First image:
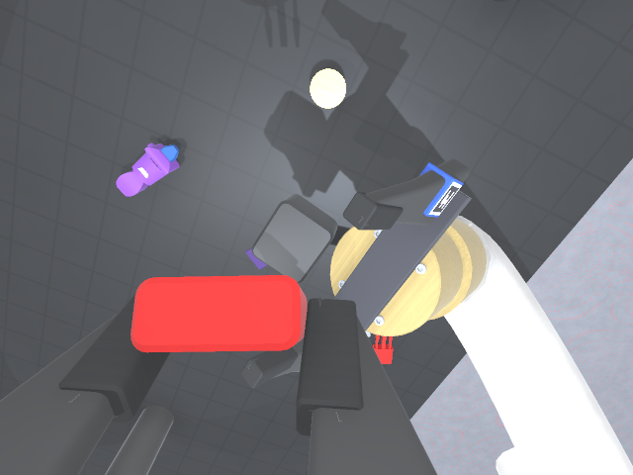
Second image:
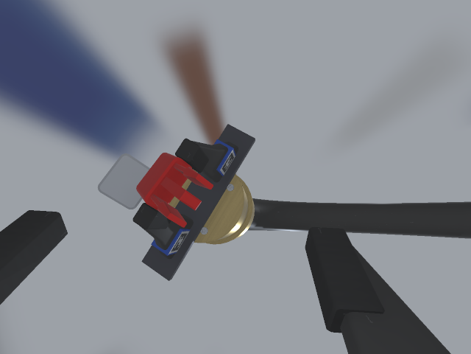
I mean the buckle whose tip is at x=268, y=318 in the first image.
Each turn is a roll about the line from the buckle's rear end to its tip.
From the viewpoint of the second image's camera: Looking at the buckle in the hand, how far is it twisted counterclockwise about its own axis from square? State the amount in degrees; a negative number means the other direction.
-4
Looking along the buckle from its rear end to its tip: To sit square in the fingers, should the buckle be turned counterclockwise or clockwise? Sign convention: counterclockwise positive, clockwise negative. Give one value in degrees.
-4
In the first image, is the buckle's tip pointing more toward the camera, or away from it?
Away
